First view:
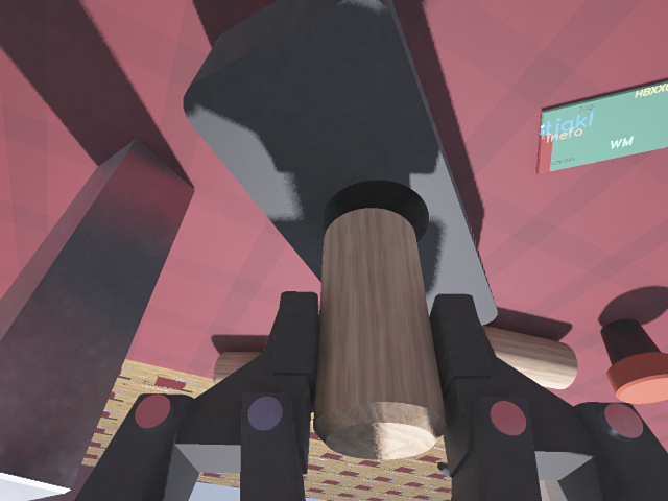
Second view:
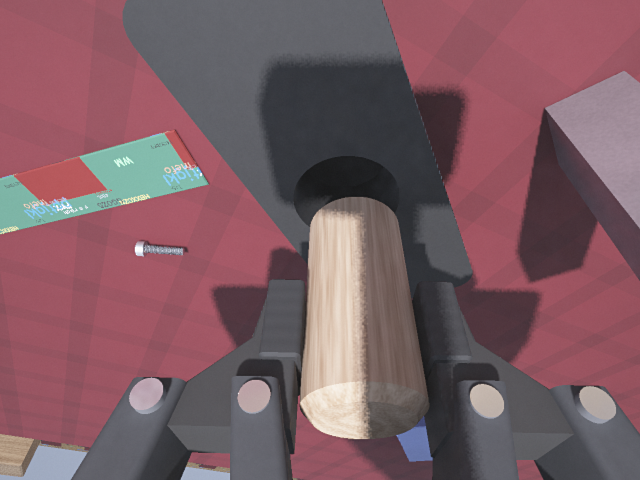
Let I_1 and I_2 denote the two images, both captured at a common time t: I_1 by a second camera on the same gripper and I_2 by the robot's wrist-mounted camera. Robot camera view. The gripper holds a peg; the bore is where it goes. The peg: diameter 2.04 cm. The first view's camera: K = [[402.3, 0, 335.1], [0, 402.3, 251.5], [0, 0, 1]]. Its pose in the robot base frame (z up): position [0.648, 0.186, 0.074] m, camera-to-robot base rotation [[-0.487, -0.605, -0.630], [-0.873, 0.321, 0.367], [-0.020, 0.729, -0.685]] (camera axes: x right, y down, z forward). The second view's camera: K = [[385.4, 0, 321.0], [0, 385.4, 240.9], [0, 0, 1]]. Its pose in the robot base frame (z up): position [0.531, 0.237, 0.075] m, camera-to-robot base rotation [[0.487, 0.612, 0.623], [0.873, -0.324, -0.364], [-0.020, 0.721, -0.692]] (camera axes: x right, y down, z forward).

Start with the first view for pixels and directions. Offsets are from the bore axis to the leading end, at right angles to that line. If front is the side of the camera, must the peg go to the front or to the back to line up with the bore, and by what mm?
To the back, 2.0 mm.
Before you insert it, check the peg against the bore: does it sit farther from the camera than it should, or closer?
Closer
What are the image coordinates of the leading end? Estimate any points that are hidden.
(369, 236)
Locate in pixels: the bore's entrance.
(374, 223)
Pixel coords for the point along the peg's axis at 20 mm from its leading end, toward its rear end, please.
(372, 309)
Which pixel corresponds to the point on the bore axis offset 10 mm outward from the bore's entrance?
(376, 253)
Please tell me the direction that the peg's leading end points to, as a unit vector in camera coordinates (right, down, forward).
[0.02, -0.73, 0.69]
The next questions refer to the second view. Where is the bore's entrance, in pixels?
(346, 200)
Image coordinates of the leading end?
(353, 224)
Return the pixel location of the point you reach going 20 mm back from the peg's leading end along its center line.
(357, 294)
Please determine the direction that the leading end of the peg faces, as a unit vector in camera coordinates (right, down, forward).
[0.02, -0.72, 0.69]
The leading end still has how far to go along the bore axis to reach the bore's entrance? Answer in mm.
6.5 mm
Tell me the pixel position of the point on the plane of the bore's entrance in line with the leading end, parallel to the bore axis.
(352, 206)
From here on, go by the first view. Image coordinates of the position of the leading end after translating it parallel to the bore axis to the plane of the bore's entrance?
(368, 217)
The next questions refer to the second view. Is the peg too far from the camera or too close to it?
Too far from the camera, by 2.0 mm.
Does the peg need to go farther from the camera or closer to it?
Closer to the camera, by 2.0 mm.
